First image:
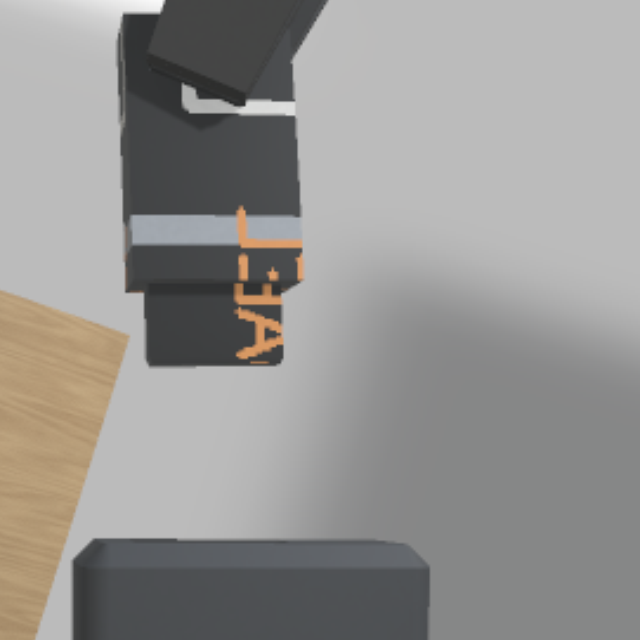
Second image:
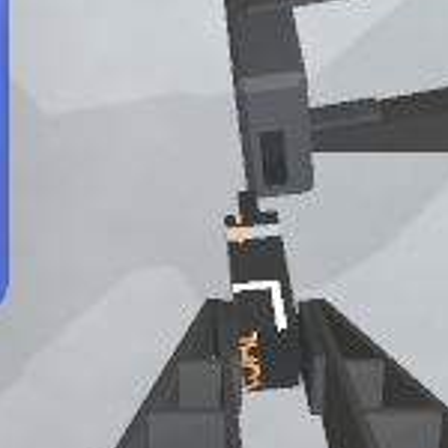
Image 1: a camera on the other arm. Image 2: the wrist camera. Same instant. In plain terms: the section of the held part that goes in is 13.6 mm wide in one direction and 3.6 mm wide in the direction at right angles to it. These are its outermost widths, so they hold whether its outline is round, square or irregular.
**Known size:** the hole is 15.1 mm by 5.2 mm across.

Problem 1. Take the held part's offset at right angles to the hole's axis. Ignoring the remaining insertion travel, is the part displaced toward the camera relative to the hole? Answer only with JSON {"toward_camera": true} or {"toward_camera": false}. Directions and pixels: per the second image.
{"toward_camera": true}

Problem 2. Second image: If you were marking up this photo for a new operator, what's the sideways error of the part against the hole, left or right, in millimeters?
Left, 6.7 mm

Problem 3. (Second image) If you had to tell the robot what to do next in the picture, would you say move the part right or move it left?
I'd say move it right.

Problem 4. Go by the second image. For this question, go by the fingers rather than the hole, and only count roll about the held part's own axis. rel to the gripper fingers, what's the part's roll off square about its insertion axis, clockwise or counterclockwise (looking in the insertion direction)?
counterclockwise

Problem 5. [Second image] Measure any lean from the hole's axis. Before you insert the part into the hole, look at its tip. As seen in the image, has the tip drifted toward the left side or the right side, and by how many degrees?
The left side, 2 degrees

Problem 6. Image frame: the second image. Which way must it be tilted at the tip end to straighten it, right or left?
right
